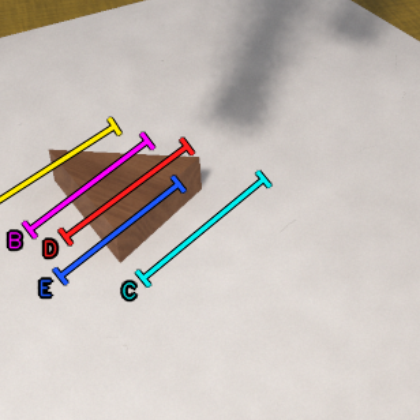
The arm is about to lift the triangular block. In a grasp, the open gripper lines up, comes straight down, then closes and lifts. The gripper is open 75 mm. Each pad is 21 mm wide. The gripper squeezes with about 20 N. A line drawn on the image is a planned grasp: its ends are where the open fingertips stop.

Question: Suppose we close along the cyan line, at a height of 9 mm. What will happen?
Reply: The fingers miss it, and close on air.
